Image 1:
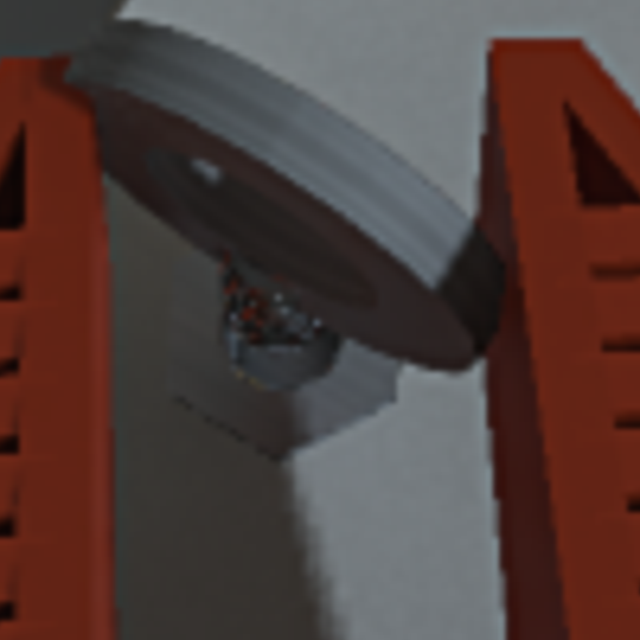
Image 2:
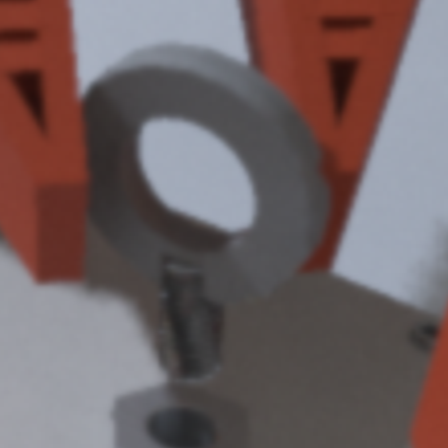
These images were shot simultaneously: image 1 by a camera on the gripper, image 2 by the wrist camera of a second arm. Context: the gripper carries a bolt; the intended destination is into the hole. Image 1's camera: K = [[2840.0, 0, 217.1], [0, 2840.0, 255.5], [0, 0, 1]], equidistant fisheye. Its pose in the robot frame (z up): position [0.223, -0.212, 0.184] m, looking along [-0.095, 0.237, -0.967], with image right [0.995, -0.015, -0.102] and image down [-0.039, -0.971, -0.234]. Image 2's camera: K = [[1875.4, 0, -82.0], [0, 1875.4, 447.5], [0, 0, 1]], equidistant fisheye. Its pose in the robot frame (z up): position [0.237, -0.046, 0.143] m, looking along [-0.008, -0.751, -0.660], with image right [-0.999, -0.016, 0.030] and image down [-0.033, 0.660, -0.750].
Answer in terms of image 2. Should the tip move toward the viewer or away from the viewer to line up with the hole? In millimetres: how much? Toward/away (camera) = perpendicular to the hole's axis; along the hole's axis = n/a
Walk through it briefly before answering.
Image 2: tip at (189, 363), hole at (182, 427)
Image 1: tip at (276, 300), hole at (283, 328)
Let g be the gap along the axis, d the offset away from image 2's camera, and s the offset to the right in image 2
s ≈ -0.2 mm
In image 2 it looks 5.9 mm out along the axis: 0.77 g + 0.64 d = 5.9
In image 1 it looks 1.5 mm out along the axis: 0.22 g - 0.84 d + 0.49 s = 1.5
Solving: g = 7.6 mm, d = 0.1 mm
Final answer: 0.1 mm toward
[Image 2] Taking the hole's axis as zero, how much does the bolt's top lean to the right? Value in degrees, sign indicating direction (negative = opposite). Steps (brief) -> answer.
Tip at (189, 363)
30 mm back along its center line: (198, 78)
If it were straight, that would be at (232, 77)
The difference has a component of 33.2 px to the left
At about 12.23 px/mm, that's 33.2 / 12.23 = 2.7 mm
Its top leans asin(2.7 / 30) = 5° that way, so its tip points to the right
Final answer: -5
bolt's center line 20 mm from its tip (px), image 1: (281, 200)
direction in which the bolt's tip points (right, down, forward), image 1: [0.01, 0.24, 0.97]
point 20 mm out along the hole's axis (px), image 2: (209, 253)
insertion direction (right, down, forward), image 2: [-0.03, 0.75, 0.66]
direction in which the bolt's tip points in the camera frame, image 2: [0.06, 0.74, 0.66]
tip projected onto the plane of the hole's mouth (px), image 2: (179, 426)
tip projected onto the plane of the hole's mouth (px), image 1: (287, 330)
